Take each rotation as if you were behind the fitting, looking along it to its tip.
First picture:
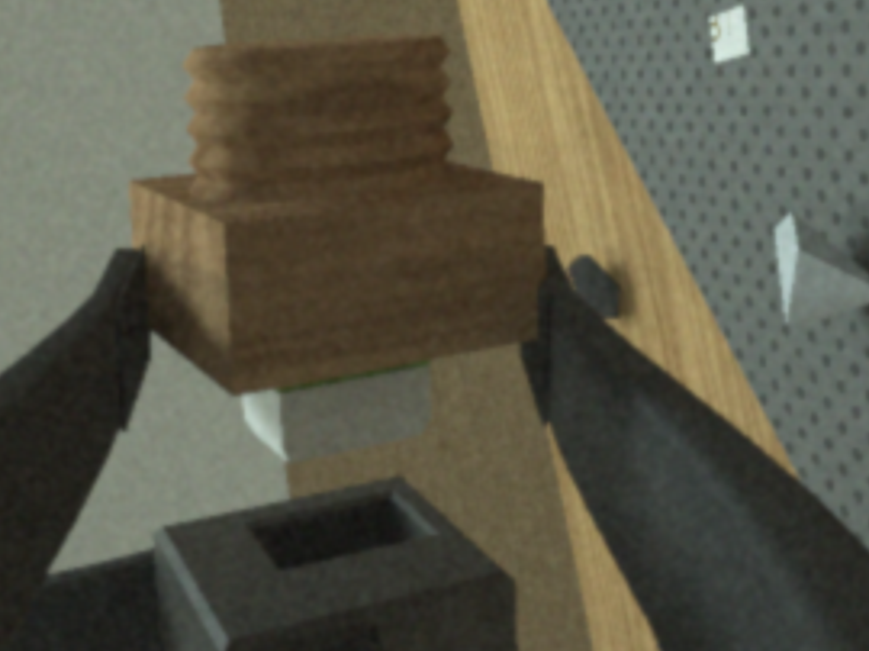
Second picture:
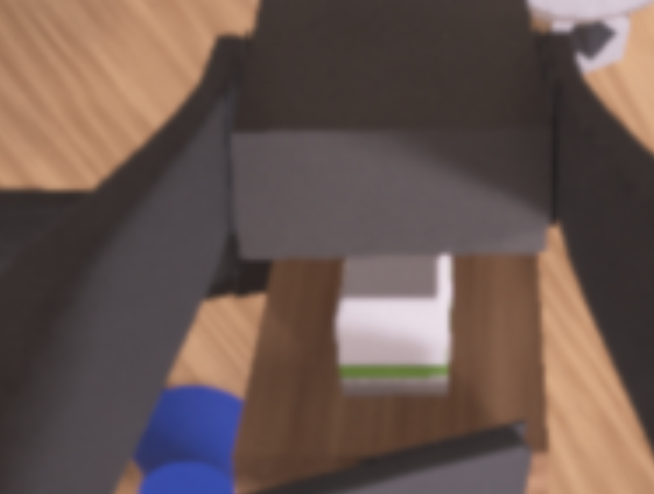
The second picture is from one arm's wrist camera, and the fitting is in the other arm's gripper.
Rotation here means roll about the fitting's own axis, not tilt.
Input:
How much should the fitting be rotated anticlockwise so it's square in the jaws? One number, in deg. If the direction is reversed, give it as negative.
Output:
-24
